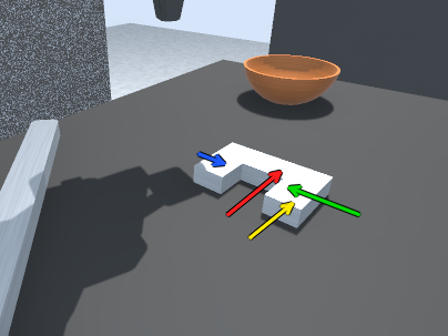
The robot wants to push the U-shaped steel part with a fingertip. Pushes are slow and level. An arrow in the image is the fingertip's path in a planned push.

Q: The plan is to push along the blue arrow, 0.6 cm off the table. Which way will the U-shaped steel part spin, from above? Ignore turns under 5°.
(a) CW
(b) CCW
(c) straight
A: c
